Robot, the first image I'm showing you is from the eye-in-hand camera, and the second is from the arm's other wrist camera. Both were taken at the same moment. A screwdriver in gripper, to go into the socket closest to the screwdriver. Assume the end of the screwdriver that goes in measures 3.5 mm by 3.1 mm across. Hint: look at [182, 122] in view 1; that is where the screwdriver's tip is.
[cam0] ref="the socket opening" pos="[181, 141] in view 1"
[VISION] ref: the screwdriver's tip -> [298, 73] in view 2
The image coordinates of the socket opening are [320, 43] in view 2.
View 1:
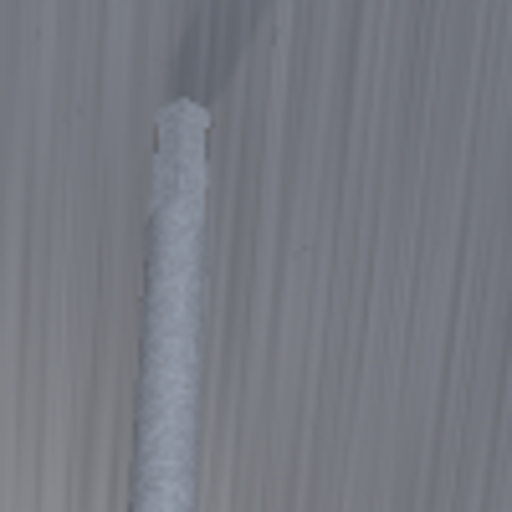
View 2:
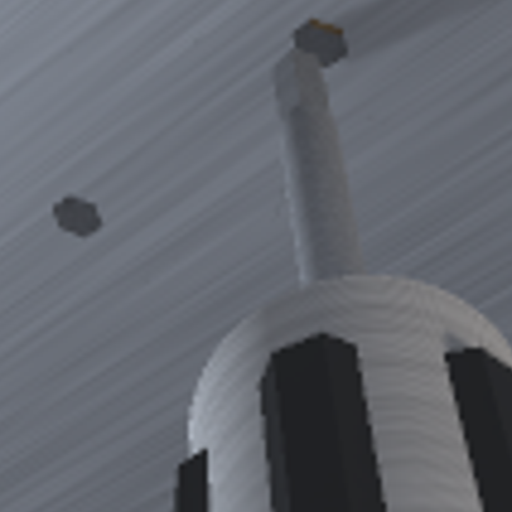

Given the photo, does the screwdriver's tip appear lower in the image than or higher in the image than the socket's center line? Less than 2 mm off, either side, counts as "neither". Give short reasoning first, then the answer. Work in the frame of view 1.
Leading end at [182, 122], socket at [181, 141]
Gap along the axis ≈ 2.0 mm
Pushed straight in, it lands at [182, 115]
Its miss has a component of 25.9 px up in the image
Scale that way ≈ 17.75 px/mm
Offset = 25.9 / 17.75 = 1.5 mm
Answer: neither

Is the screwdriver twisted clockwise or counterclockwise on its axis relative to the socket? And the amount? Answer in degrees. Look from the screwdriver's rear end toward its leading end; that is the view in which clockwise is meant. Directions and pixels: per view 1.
Counterclockwise, 1°

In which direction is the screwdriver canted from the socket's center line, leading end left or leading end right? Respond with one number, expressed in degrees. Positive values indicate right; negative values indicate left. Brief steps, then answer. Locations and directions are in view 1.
Leading end at [182, 122]
30 mm back along its center line: [164, 464]
If it were straight, that would be at [182, 244]
The difference has a component of 15.1 px left
At about 19.41 px/mm, that's 15.1 / 19.41 = 0.8 mm
Its rear end leans asin(0.8 / 30) = 2° that way, so its leading end points right
Answer: +2

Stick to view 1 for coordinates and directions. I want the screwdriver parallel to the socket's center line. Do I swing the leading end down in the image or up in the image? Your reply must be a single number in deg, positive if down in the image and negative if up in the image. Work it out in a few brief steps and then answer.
Leading end at [182, 122]
30 mm back along its center line: [164, 464]
If it were straight, that would be at [182, 244]
The difference has a component of 232.7 px down in the image
At about 19.79 px/mm, that's 232.7 / 19.79 = 11.8 mm
Its rear end leans asin(11.8 / 30) = 23° that way, so its leading end points up in the image
Answer: +23

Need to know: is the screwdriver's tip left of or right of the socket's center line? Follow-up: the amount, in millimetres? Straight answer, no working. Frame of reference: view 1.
0.0 mm
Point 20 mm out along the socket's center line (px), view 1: [181, 218]
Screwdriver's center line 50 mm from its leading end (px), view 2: [363, 447]
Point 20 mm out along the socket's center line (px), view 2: [245, 239]
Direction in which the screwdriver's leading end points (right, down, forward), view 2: [-0.06, -0.52, 0.85]
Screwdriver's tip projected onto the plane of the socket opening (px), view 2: [305, 55]
